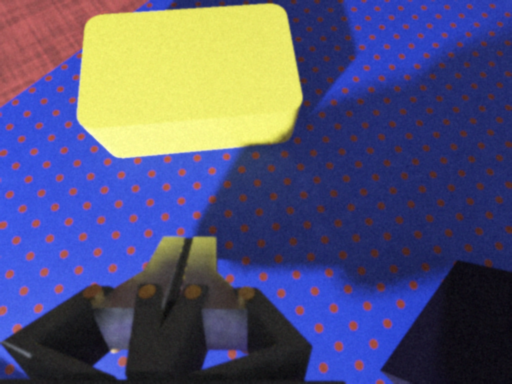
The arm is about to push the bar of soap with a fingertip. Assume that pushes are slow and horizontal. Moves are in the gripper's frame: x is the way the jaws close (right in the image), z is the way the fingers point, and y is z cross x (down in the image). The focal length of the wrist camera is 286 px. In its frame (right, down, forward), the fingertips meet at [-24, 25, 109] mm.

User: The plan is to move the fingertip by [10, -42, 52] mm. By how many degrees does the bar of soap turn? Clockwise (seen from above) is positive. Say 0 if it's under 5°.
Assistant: -9

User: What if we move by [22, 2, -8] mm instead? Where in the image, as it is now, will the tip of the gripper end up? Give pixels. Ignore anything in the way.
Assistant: [249, 278]

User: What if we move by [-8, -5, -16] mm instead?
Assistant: [158, 281]
